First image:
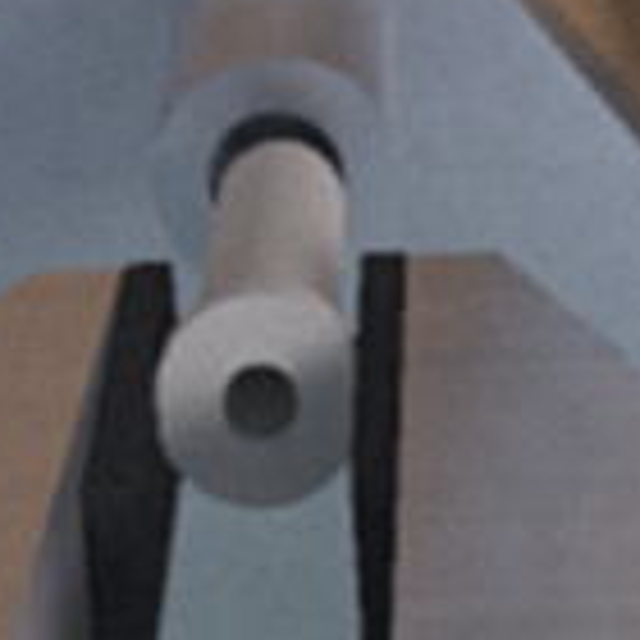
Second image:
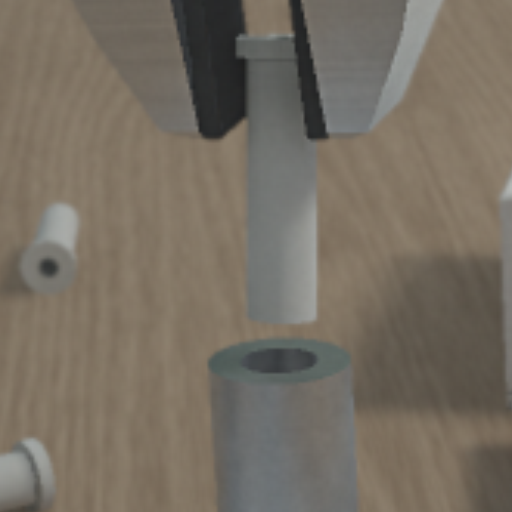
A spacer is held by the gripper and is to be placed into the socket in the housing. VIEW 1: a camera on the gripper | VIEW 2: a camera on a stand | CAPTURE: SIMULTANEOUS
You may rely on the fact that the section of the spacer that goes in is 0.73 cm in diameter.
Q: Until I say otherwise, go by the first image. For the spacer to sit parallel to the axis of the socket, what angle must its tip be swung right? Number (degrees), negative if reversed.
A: -1.1
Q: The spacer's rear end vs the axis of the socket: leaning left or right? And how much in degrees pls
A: 1.1° left
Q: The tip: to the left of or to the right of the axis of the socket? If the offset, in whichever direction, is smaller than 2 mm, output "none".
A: none
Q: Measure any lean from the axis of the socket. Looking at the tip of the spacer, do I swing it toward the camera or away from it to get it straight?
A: Toward
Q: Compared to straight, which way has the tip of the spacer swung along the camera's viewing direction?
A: Away from the camera
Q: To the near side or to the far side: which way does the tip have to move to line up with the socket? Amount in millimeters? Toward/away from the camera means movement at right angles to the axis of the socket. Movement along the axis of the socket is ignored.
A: 0.5 mm to the far side
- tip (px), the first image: (280, 204)
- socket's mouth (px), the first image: (275, 177)
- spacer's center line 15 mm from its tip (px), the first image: (271, 292)
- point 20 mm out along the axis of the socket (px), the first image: (267, 347)
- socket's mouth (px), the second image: (279, 360)
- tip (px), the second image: (282, 317)
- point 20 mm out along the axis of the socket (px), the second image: (269, 178)
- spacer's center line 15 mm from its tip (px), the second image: (282, 176)
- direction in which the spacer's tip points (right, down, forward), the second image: [0.00, 1.00, 0.04]
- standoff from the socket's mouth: 4.6 mm
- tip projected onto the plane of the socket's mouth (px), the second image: (284, 359)
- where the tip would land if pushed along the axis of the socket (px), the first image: (282, 169)
